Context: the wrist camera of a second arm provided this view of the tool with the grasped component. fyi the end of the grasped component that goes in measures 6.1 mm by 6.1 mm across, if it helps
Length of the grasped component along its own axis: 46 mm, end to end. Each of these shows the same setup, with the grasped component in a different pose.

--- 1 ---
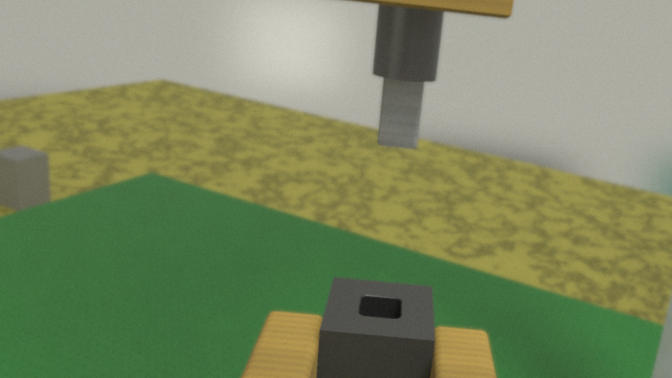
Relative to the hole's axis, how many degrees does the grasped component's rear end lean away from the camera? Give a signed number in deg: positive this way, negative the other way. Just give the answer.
0

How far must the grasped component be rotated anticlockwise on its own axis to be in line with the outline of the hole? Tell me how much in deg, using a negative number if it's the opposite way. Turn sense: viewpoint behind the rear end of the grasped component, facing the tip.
0

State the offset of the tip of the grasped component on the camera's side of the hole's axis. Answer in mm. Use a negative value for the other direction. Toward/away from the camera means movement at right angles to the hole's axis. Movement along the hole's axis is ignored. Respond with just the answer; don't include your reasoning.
0.0

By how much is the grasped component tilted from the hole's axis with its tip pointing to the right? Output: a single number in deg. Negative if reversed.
0

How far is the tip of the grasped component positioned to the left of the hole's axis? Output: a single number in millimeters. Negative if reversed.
0.0
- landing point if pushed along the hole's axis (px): (380, 306)
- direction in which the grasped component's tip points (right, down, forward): [-0.11, 0.95, 0.30]

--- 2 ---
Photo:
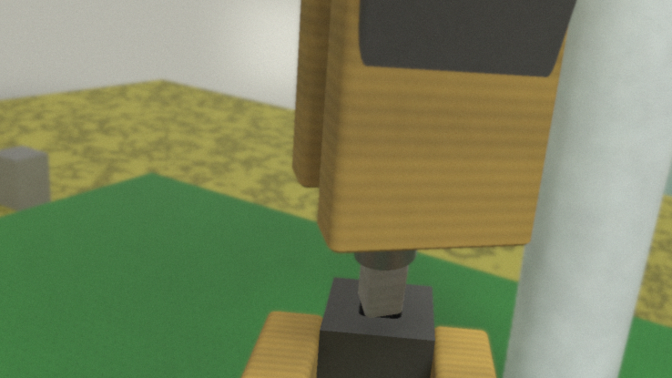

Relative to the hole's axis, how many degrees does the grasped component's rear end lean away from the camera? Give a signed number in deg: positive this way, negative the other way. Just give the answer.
-15

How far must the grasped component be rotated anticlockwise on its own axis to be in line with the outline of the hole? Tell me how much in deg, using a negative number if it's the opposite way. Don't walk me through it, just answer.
-19

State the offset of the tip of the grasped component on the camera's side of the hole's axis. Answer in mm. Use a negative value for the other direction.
4.8

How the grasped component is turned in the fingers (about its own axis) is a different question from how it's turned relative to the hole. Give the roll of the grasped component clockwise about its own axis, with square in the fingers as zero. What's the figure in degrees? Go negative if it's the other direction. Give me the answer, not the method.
0

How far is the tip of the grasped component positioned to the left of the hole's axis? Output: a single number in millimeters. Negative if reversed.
0.2
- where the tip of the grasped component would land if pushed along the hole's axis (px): (377, 320)
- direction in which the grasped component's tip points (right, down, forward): [-0.12, 0.83, 0.54]

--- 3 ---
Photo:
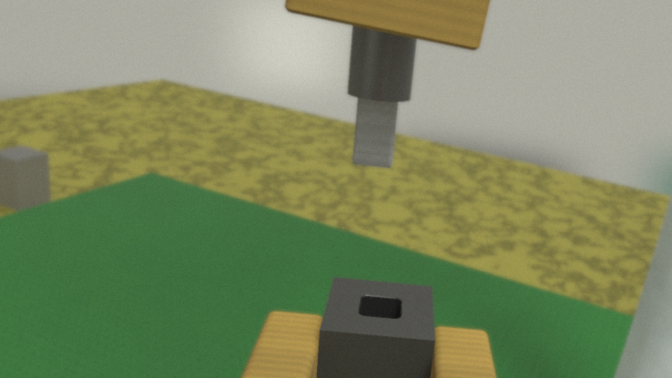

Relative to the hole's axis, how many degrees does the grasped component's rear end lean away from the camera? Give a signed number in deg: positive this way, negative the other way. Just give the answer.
0

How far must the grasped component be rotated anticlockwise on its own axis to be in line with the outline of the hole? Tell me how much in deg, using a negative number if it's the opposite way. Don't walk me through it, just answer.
0

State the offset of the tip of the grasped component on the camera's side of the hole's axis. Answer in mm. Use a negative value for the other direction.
0.1

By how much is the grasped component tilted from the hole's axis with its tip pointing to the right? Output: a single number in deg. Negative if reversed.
0

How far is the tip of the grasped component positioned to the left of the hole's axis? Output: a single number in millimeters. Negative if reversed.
3.6
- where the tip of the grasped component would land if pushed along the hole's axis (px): (359, 304)
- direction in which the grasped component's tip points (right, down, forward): [-0.11, 0.95, 0.30]

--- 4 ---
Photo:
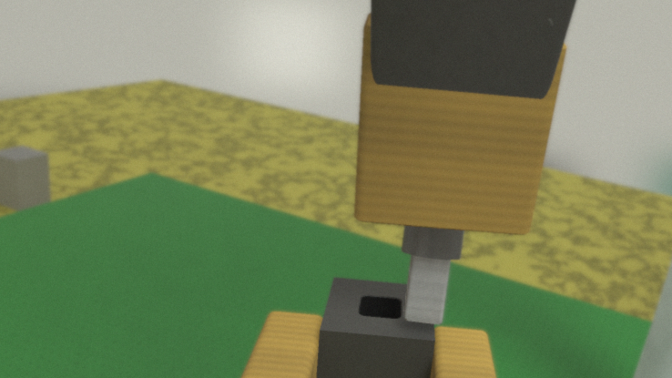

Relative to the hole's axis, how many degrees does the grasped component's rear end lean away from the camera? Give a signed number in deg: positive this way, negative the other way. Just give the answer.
16

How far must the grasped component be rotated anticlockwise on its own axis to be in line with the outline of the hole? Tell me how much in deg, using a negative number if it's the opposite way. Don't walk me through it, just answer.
0

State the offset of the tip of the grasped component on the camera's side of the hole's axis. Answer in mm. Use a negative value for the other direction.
5.1

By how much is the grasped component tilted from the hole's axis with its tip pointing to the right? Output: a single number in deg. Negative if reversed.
-1

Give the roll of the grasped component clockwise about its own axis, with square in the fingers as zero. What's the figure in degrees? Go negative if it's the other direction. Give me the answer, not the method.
1

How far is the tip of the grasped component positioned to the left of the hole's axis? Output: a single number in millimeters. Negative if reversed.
-7.1
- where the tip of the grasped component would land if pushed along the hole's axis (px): (421, 326)
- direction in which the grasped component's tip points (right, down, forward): [-0.13, 0.99, 0.03]

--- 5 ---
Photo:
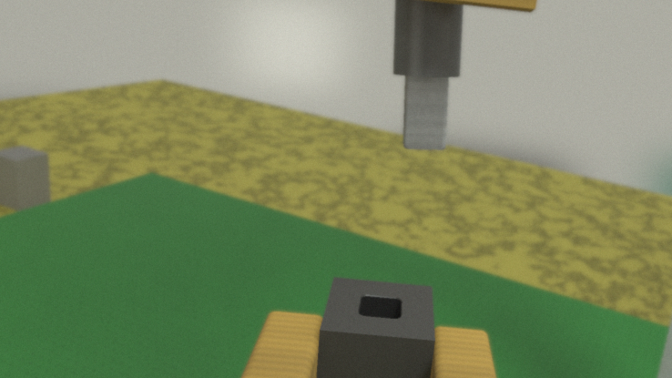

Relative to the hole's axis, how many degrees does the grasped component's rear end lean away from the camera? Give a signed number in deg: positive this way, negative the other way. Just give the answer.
5

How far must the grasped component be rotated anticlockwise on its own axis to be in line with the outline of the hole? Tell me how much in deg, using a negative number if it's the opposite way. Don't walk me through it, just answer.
-2

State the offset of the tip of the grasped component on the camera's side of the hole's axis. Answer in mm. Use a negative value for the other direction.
5.5

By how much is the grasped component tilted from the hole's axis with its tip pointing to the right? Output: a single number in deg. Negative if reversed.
4

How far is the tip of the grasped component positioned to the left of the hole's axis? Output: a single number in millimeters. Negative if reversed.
-4.0
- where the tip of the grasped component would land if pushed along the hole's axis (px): (402, 325)
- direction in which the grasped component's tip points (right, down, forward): [-0.04, 0.98, 0.21]

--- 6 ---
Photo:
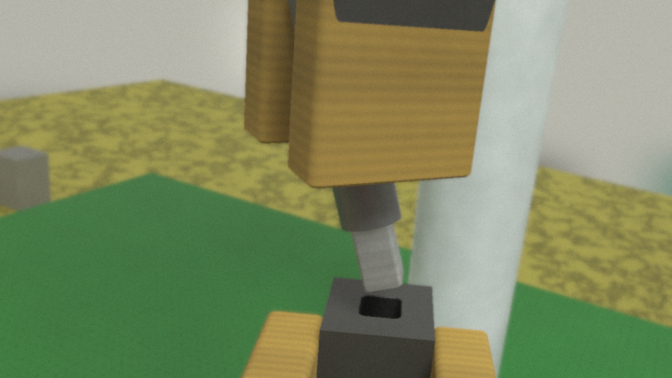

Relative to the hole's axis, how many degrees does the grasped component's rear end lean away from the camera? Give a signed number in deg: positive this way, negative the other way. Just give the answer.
3

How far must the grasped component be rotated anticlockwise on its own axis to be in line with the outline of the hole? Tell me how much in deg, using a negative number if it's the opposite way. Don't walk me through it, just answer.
1

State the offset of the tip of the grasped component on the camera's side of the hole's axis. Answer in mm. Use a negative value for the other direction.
3.7

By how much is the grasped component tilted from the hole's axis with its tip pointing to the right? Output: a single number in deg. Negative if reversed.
17

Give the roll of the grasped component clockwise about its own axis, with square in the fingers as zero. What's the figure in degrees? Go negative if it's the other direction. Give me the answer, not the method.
30

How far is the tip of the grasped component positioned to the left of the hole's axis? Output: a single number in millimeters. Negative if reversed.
-0.3
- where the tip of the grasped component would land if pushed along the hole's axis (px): (381, 317)
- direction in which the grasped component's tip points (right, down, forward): [0.19, 0.95, 0.25]

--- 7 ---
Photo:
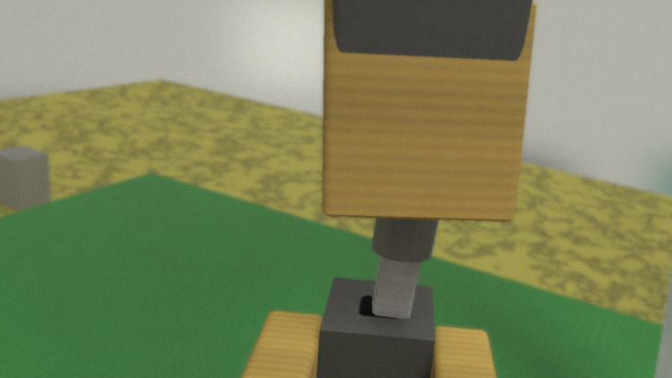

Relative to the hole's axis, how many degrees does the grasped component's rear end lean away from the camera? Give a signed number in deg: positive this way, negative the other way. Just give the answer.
-2

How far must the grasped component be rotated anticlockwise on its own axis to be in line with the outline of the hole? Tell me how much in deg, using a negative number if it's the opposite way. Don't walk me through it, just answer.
-3

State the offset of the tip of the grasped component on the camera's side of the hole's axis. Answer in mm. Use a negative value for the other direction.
4.3

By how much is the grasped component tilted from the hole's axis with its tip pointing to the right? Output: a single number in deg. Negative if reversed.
-4

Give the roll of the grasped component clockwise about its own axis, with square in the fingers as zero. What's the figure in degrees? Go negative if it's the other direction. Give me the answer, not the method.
0

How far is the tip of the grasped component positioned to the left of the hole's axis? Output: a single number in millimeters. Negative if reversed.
-1.7
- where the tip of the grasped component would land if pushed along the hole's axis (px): (389, 320)
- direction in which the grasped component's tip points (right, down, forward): [-0.18, 0.93, 0.33]

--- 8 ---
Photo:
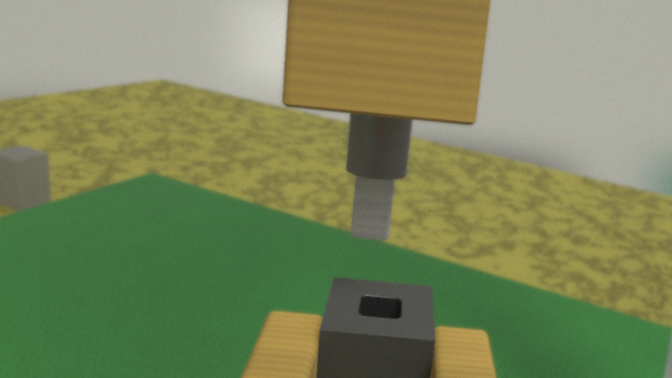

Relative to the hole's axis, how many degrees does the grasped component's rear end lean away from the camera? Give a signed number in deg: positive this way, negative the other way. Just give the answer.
0

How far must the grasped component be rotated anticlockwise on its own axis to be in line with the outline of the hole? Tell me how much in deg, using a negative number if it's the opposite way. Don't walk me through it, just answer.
0

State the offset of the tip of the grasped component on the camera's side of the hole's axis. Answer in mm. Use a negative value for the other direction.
0.0

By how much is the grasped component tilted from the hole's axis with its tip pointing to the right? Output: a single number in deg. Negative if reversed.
0

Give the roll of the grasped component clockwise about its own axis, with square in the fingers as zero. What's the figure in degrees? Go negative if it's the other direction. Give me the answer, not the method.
0

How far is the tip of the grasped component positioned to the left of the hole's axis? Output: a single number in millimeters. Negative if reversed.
2.9
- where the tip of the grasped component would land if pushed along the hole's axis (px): (363, 305)
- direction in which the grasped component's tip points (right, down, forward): [-0.11, 0.95, 0.30]
